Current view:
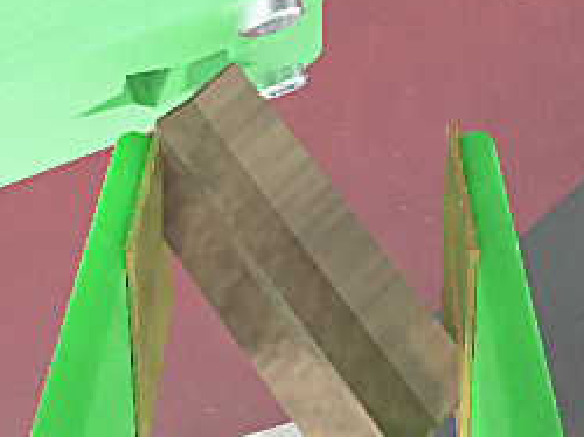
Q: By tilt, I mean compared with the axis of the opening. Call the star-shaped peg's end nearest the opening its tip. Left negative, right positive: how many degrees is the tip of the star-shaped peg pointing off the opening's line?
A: -20°
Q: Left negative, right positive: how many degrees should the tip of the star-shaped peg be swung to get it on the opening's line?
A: 20°
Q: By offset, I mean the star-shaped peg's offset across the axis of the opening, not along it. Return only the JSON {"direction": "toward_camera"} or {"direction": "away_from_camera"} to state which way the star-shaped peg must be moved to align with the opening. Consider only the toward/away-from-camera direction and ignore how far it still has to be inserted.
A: {"direction": "toward_camera"}
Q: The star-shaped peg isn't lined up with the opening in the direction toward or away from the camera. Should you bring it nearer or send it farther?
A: Nearer
